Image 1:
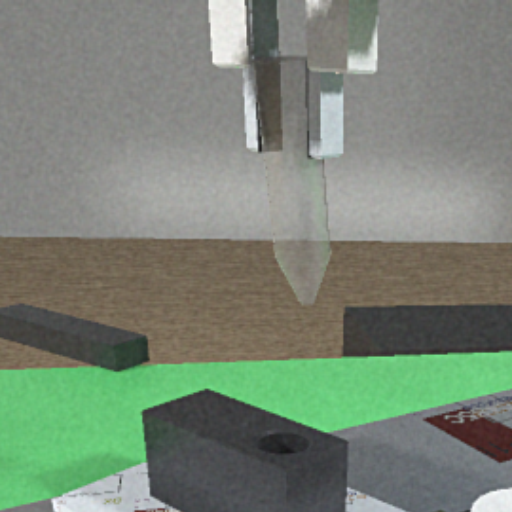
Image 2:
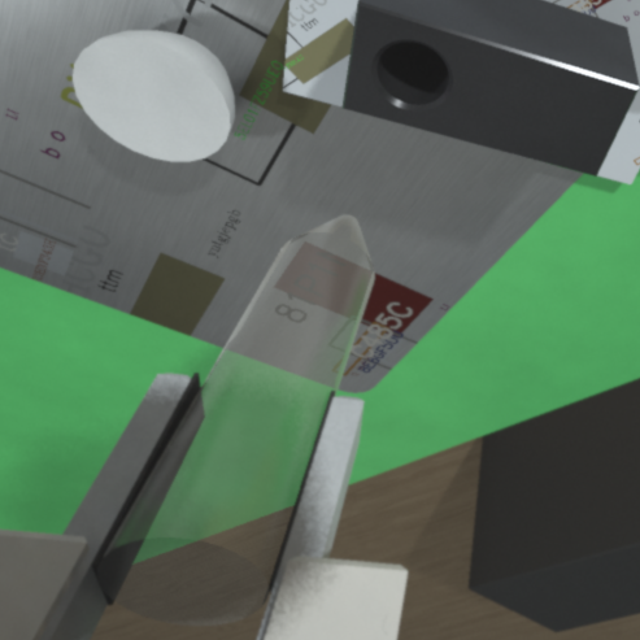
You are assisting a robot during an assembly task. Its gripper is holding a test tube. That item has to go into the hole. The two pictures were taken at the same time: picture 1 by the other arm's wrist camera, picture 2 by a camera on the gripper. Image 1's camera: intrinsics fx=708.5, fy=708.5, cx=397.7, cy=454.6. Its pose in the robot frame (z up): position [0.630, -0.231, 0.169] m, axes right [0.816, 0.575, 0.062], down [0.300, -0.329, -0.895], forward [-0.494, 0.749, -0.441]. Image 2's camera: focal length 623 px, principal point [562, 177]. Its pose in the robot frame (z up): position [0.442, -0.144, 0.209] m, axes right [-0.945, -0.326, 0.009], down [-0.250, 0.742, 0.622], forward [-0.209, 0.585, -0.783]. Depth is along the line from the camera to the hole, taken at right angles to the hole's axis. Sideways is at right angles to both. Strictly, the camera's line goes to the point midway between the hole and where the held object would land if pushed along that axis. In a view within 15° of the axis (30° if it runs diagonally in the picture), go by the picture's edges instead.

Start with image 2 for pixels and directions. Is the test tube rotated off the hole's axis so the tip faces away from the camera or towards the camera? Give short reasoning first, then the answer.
Tip at [347, 223]
50 mm back along its center line: [269, 395]
If it were straight, that would be at [270, 424]
The difference has a component of 24.3 px towards the camera
At about 3.2 px/mm, that's 24.3 / 3.2 = 7.6 mm
Its rear end leans asin(7.6 / 50) = 9° that way, so its tip points away from the camera
=> Away
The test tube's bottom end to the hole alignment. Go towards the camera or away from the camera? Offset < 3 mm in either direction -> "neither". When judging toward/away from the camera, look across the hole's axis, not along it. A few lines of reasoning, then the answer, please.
Image 2: tip at [347, 223], hole at [412, 76]
Image 1: tip at [307, 302], hole at [283, 440]
Let g be the gap along the axis, d the offset away from image 2's camera, and s the offset to the right in image 2
s ≈ -2.3 mm
In image 2 it looks 37.0 mm out along the axis: 0.52 g + 0.85 d + 0.01 s = 37.0
In image 1 it looks 51.1 mm out along the axis: 0.9 g + 0.27 d + 0.33 s = 51.1
Solving: g = 54.6 mm, d = 10.2 mm
=> Towards
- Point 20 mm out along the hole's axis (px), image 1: [283, 393]
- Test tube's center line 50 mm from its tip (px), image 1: [294, 158]
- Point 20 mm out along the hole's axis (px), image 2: [398, 113]
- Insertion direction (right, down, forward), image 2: [-0.01, -0.62, 0.78]
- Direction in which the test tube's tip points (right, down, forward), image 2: [-0.05, -0.50, 0.87]
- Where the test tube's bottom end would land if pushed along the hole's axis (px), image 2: [394, 100]
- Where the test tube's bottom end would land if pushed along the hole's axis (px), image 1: [306, 435]
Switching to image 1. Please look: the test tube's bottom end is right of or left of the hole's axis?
Right
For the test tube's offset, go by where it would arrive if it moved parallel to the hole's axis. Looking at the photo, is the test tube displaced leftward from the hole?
No
